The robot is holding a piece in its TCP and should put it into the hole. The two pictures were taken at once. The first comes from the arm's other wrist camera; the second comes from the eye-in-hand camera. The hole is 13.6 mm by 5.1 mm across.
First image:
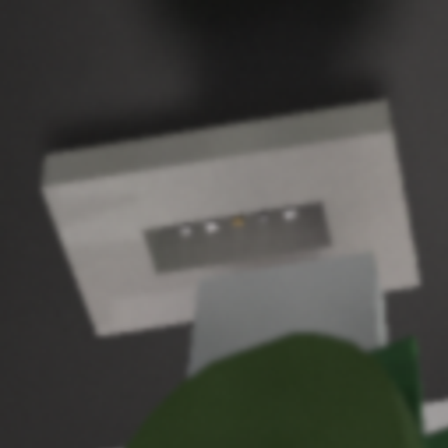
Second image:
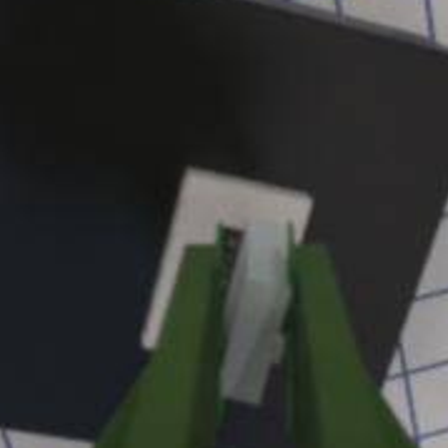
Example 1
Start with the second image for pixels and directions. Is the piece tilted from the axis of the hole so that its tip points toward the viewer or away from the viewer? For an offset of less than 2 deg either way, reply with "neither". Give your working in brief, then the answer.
Tip at (253, 263)
20 mm back along its center line: (252, 329)
If it were straight, that would be at (280, 329)
The difference has a component of 8.9 px toward the viewer
At about 7.84 px/mm, that's 8.9 / 7.84 = 1.1 mm
Its rear end leans asin(1.1 / 20) = 3° that way, so its tip points away from the viewer
Final answer: away
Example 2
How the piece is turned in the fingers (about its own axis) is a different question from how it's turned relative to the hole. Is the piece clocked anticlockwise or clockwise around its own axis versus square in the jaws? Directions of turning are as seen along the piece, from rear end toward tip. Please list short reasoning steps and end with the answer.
Across its tip, its midline runs from (236, 260) to (269, 267)
Square in the fingers, that would run from (236, 263) to (270, 263)
So it's rolled about 14° clockwise
Final answer: clockwise
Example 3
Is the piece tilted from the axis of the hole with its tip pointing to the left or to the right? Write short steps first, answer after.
Tip at (253, 263)
20 mm back along its center line: (252, 329)
If it were straight, that would be at (280, 329)
The difference has a component of 25.5 px to the left
At about 8.84 px/mm, that's 25.5 / 8.84 = 2.9 mm
Its rear end leans asin(2.9 / 20) = 8° that way, so its tip points to the right
Final answer: right
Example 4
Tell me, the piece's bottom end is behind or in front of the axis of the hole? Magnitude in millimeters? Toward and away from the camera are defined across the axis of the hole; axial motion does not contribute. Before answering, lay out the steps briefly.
The second image: tip at (253, 263), hole at (226, 275)
The first image: tip at (291, 285), hole at (238, 238)
Let g be the gap along the axis, d the offset away from the second image's camera, and s the offset to the right in the second image
s ≈ 3.8 mm
In the second image it looks -0.3 mm out along the axis: 0.41 g + 0.91 d - 0.03 s = -0.3
In the first image it looks 3.5 mm out along the axis: 0.76 g + 0.45 d + 0.47 s = 3.5
Solving: g = 3.2 mm, d = -1.7 mm
Final answer: in front, 1.7 mm
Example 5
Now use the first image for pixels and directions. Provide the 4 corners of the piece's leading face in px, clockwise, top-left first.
(198, 275), (372, 248), (383, 295), (211, 321)
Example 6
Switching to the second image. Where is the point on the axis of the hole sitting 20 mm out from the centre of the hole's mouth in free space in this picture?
(248, 340)
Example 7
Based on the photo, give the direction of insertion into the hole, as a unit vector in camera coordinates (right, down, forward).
[-0.15, -0.34, 0.93]
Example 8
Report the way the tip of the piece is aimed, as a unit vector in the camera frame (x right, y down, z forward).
[0.00, -0.33, 0.94]
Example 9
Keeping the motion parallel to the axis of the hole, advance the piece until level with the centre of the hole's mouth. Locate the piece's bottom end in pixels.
(249, 255)
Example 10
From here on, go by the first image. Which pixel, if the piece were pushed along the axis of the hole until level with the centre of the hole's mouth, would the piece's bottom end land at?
(288, 251)
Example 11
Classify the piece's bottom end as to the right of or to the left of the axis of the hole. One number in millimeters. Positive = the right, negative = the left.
3.8
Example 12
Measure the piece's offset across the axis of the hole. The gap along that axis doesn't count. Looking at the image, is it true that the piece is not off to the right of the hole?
No
